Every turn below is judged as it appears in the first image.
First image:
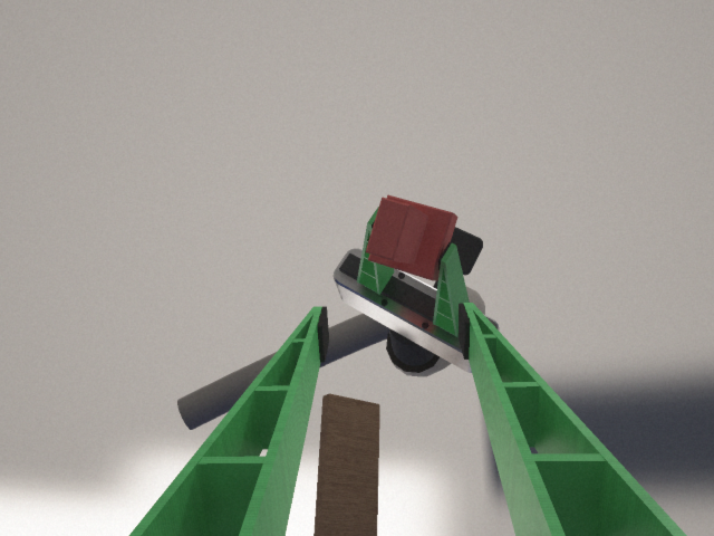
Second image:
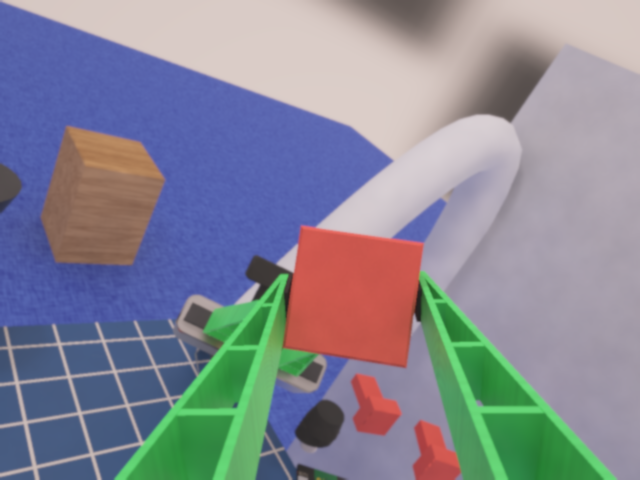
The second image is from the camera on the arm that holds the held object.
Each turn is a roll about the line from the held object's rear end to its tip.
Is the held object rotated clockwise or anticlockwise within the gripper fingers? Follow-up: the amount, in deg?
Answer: Anticlockwise, 10 degrees
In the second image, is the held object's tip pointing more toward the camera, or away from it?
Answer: Away
